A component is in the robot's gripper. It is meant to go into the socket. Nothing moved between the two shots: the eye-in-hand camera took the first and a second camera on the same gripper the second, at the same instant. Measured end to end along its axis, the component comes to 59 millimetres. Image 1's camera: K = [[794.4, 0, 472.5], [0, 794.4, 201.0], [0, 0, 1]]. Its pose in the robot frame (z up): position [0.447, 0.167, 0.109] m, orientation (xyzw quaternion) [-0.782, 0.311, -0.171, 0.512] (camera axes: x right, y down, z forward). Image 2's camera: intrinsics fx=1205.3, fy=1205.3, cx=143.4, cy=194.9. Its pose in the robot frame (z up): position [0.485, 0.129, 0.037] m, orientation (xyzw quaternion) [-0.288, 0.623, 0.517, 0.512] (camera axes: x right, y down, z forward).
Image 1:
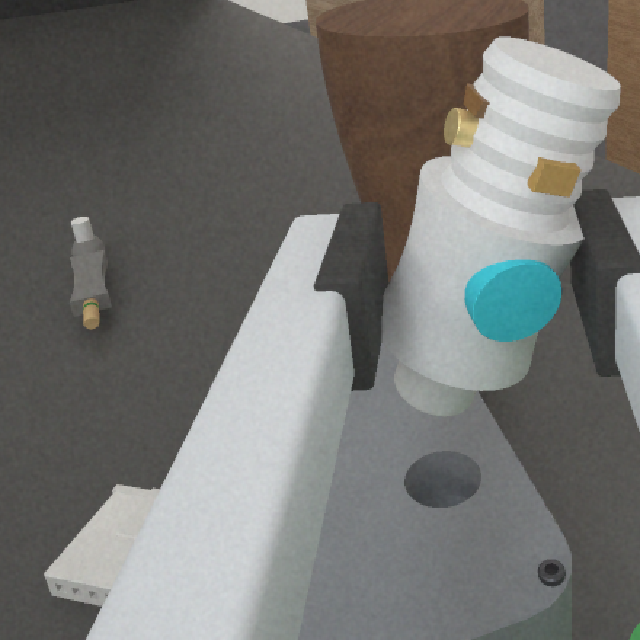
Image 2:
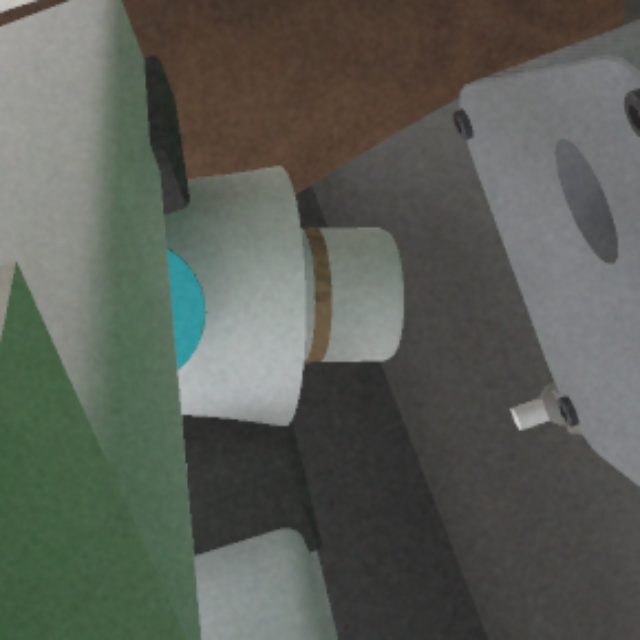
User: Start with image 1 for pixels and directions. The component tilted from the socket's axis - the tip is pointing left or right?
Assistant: left
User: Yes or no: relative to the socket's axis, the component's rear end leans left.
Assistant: no
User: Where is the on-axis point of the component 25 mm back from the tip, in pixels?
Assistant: (479, 266)
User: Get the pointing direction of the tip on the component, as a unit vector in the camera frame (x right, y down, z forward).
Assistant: [-0.32, 0.87, 0.39]
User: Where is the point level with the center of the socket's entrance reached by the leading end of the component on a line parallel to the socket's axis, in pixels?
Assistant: (442, 494)
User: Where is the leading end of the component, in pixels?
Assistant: (432, 389)
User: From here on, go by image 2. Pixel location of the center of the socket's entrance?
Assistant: (585, 201)
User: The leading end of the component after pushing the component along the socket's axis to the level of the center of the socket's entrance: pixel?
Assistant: (601, 215)
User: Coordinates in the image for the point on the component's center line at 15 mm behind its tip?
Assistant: (245, 295)
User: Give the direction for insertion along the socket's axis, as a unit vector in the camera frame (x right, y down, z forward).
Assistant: [0.94, -0.35, -0.06]
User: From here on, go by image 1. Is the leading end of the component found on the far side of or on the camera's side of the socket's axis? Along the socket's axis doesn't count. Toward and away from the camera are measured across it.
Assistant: camera's side
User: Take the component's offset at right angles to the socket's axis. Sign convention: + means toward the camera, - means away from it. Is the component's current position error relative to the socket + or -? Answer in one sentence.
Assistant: The error is +.
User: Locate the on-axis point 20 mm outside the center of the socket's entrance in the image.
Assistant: (435, 392)
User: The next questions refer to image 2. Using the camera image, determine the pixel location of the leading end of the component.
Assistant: (386, 293)
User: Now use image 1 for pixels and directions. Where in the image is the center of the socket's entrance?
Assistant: (443, 478)
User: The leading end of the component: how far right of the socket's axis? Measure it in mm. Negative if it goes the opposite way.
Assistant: -0.4
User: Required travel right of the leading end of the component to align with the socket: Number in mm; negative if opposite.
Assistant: 0.4
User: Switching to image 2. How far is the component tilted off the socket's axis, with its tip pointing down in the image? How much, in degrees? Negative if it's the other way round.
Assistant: 19
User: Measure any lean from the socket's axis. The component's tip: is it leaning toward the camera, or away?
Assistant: away
